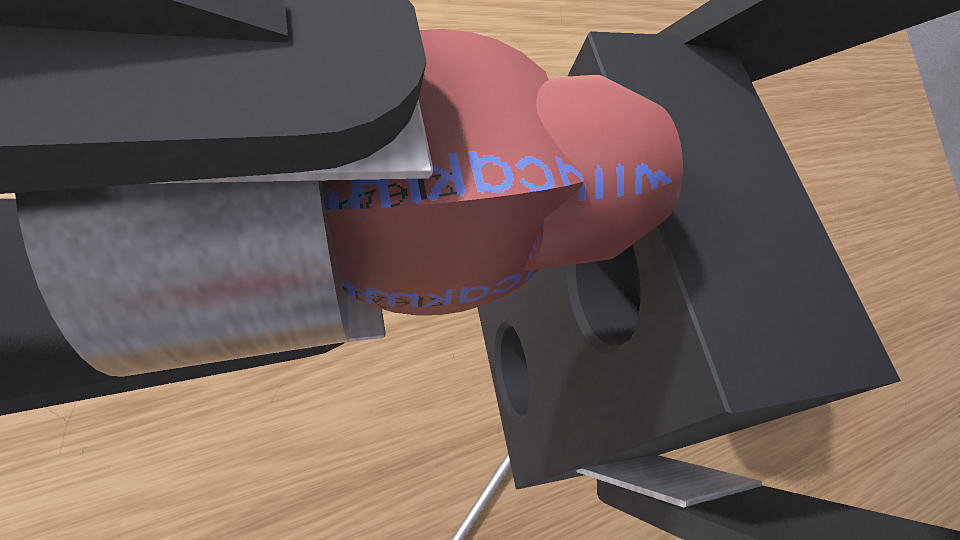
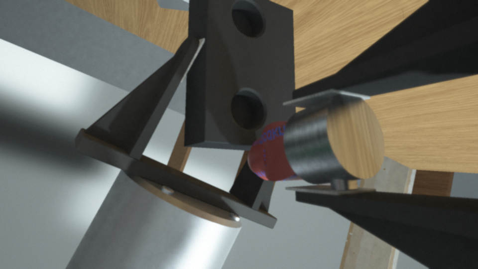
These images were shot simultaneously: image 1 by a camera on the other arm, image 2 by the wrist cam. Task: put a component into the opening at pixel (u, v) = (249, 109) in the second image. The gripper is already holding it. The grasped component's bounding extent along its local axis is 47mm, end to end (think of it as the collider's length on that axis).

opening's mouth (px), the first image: (599,280)
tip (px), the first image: (650,164)
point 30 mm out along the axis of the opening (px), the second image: (298,91)
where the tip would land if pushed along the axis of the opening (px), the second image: (254,161)
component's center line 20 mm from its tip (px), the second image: (292,151)
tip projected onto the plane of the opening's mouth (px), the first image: (682,163)
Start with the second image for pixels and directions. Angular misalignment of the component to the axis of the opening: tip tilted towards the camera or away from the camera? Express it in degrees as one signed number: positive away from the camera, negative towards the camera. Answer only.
-1
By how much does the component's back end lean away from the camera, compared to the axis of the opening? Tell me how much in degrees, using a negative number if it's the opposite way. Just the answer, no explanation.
1
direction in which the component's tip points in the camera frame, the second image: [-0.53, 0.24, 0.81]
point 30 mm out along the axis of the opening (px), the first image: (361,304)
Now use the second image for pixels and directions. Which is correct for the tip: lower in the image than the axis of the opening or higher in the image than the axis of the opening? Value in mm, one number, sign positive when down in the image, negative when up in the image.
22
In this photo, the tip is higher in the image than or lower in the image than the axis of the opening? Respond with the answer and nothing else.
lower
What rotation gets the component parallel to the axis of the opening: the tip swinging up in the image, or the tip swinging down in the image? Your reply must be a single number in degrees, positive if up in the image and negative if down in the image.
6
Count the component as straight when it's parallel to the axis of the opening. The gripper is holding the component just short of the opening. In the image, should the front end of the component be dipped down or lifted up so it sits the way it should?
up
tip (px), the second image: (259,160)
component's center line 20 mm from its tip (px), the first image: (442,185)
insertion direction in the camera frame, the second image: [-0.54, 0.13, 0.83]
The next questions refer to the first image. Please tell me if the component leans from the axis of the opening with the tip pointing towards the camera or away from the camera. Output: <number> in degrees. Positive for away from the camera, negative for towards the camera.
-5
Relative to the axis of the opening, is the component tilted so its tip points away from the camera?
no
